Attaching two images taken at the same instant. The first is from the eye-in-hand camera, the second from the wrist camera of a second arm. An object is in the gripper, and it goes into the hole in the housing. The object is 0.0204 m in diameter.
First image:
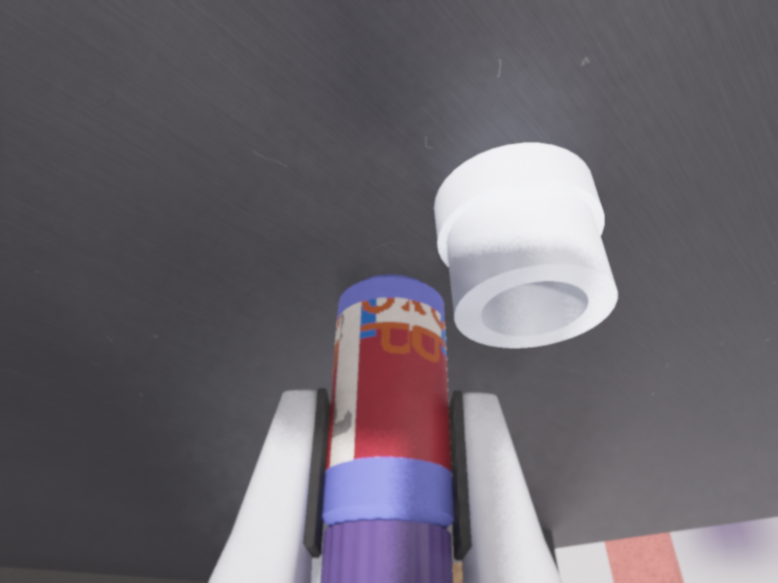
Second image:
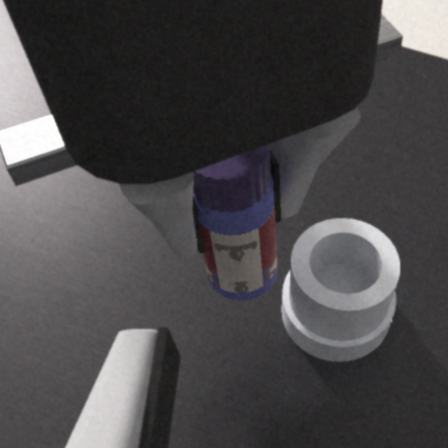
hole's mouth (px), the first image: [533, 310]
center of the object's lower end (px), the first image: [391, 298]
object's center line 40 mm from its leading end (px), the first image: [387, 514]
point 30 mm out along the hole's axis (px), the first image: [562, 451]
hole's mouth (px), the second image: [345, 262]
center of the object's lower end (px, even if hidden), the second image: [243, 273]
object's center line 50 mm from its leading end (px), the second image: [228, 161]
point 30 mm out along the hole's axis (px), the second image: [357, 201]
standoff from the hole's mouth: 1.8 mm
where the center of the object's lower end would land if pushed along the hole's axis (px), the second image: [243, 276]
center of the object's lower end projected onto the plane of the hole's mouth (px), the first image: [391, 291]

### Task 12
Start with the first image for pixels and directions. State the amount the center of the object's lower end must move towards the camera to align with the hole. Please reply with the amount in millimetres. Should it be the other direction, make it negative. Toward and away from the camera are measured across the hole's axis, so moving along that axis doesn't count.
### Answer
-14.1

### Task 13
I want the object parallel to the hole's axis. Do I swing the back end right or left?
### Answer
right

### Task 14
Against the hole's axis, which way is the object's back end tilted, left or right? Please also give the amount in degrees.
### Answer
left, 2°

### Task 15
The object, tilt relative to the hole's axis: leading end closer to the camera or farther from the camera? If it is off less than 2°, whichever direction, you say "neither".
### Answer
neither
